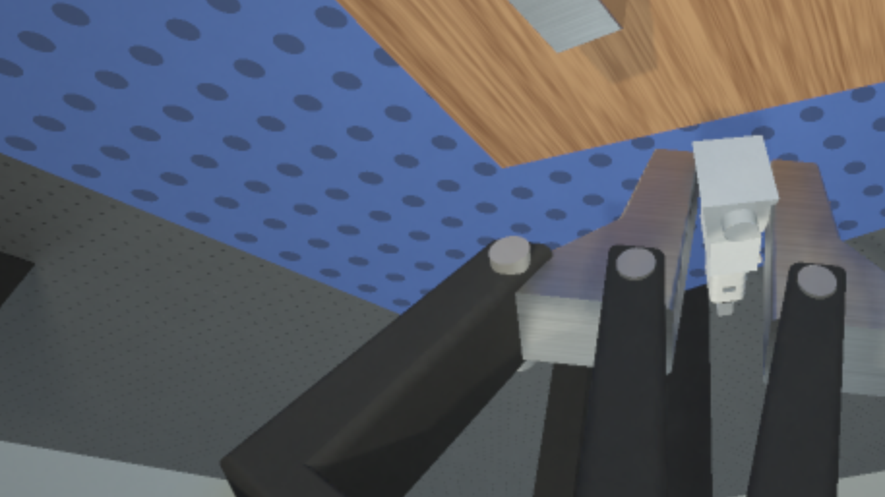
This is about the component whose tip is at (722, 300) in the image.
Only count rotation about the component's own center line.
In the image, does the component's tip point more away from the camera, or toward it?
Away
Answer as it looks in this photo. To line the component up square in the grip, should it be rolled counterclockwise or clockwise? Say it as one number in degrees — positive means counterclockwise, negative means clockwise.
-14
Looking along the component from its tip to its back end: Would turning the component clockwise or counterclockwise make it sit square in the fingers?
Counterclockwise
